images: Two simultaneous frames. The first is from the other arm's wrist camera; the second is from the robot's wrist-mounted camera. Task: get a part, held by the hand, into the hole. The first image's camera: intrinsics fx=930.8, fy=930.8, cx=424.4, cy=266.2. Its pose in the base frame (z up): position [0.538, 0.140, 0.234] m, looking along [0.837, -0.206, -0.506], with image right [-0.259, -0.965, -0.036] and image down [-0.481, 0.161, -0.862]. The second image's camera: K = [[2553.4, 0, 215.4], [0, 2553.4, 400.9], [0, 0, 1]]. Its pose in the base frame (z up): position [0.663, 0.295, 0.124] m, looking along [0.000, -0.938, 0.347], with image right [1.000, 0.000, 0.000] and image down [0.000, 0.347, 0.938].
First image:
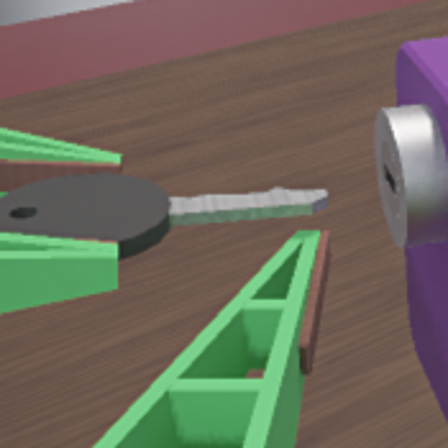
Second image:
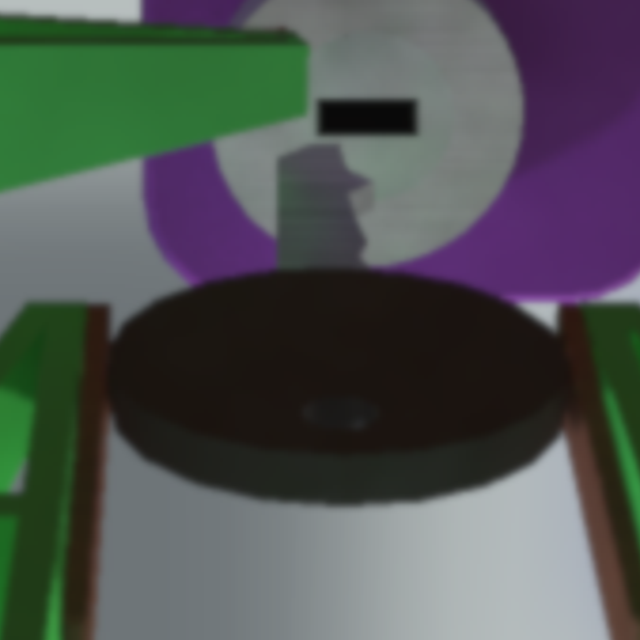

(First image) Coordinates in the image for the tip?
(326, 198)

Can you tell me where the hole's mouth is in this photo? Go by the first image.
(390, 179)

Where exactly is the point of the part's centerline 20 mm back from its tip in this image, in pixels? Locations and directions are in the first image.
(197, 208)

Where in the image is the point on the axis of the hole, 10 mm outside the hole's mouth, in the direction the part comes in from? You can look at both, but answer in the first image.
(330, 188)

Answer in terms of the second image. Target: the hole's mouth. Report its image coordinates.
(367, 117)

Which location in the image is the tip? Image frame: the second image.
(325, 157)

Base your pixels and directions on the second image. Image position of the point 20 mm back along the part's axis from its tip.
(330, 266)

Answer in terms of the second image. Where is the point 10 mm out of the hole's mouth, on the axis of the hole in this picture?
(375, 152)

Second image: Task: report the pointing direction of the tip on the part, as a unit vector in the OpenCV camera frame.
[0.02, -0.42, 0.91]

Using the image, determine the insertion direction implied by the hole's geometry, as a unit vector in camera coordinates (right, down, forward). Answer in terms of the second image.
[0.00, -0.35, 0.94]

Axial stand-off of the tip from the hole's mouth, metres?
0.0112 m

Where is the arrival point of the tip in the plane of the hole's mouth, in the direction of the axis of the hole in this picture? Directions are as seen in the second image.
(318, 118)

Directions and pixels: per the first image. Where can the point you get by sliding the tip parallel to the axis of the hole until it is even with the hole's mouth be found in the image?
(395, 187)

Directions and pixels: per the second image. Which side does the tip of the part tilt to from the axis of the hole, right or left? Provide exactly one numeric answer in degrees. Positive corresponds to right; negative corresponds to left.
1

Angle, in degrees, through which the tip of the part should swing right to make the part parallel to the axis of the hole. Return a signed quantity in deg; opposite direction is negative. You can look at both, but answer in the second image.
-1

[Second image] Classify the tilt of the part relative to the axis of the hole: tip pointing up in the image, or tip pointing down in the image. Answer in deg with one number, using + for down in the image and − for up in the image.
-5
